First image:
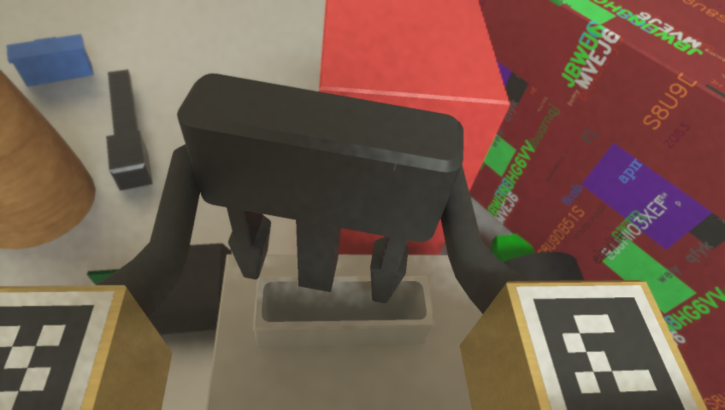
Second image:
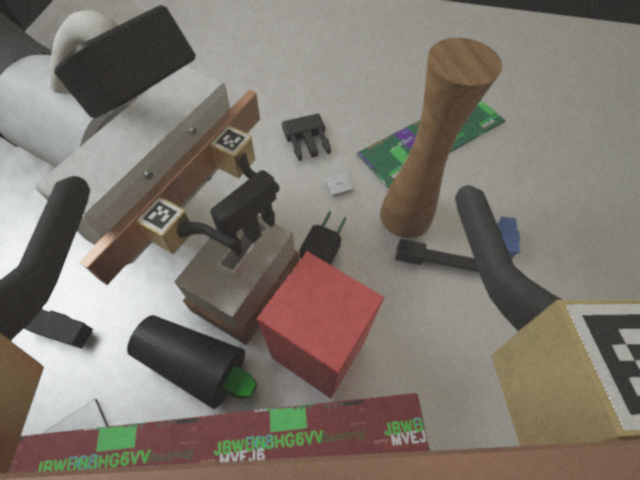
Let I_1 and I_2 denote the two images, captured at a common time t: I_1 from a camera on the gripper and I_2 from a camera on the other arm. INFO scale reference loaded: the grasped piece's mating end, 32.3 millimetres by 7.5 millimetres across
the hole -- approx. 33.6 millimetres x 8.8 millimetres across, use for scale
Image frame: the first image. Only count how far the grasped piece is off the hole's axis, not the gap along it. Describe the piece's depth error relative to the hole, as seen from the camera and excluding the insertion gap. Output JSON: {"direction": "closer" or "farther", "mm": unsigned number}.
{"direction": "farther", "mm": 2.9}
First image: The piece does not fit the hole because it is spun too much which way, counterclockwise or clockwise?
clockwise
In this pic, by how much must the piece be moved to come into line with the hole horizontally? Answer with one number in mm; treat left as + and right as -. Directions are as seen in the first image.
-6.0 mm
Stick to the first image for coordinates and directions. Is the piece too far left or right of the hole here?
left
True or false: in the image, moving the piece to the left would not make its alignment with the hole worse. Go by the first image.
False
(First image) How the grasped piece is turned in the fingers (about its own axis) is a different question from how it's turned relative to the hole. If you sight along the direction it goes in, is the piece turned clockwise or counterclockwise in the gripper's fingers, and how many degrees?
Clockwise, 12 degrees
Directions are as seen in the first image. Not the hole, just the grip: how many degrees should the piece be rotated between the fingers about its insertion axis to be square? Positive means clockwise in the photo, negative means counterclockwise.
-12°
